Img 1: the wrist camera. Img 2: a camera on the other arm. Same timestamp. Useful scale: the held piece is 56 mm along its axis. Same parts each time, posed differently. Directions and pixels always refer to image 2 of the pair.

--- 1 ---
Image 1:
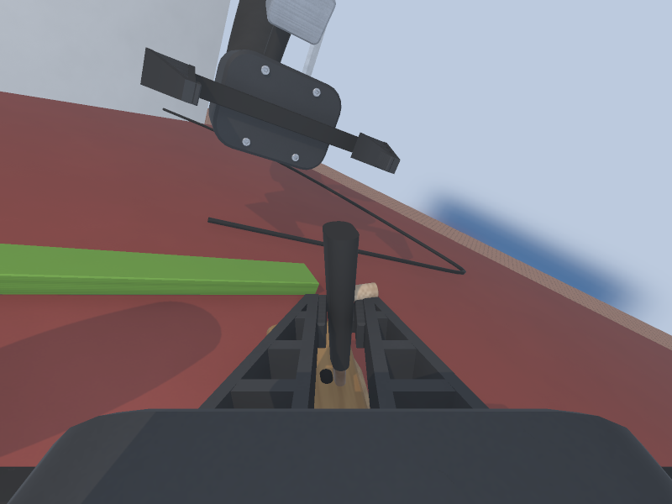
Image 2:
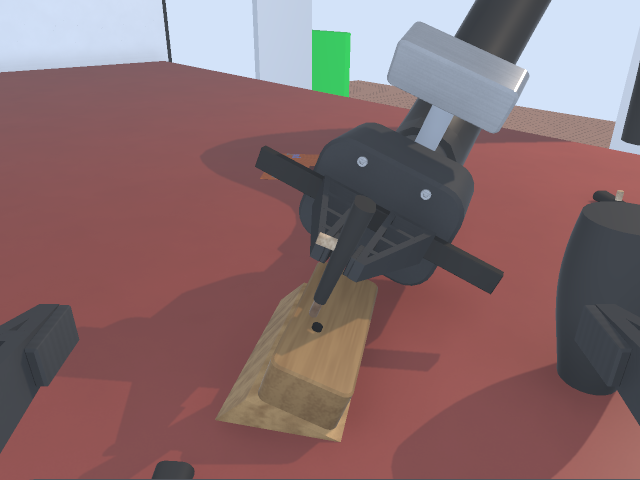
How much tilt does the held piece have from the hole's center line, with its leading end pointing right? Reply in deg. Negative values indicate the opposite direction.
-2
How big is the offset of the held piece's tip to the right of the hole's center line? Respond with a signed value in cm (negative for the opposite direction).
-0.4
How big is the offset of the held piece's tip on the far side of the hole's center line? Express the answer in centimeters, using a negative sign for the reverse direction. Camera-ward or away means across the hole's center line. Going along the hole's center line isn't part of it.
+0.4
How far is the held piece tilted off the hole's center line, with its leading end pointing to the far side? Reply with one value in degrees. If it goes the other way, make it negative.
+1
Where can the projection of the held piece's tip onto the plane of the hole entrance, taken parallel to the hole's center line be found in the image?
(311, 317)
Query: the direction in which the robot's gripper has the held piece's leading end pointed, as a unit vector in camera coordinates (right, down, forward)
[-0.36, 0.80, 0.48]
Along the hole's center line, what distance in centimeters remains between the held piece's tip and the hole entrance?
0.3 cm

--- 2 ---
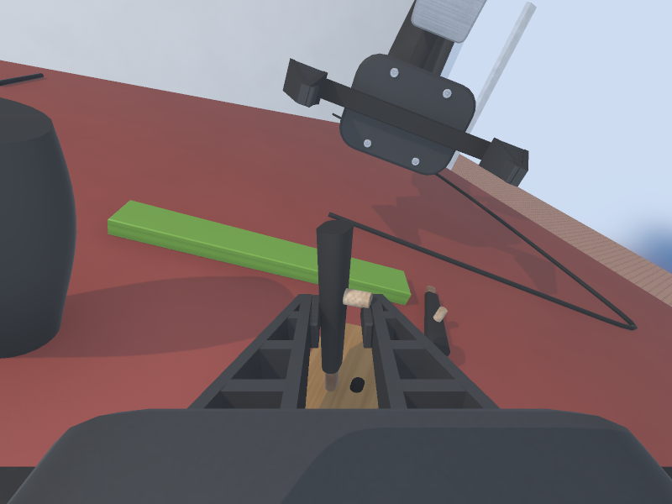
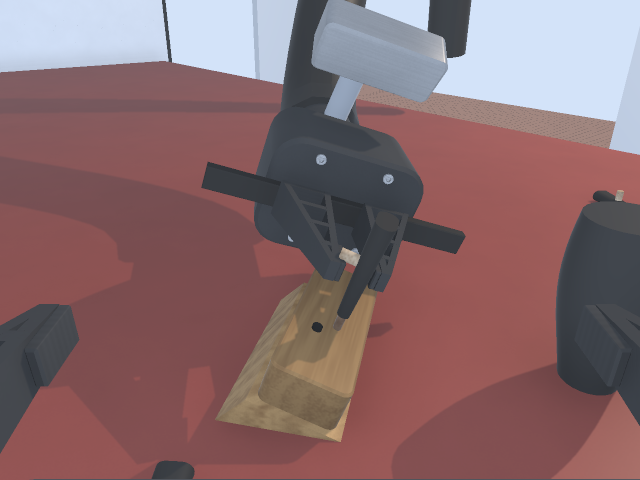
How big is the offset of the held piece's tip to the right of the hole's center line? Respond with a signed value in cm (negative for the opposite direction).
+0.8
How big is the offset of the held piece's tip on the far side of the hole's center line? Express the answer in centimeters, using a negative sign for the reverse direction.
+0.5
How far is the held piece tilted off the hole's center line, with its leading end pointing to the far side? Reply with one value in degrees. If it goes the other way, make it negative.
+5
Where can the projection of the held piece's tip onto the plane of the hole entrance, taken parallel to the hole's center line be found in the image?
(336, 328)
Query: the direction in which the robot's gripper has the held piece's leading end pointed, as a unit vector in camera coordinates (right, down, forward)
[-0.31, 0.78, 0.54]
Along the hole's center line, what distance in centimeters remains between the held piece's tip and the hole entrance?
0.2 cm
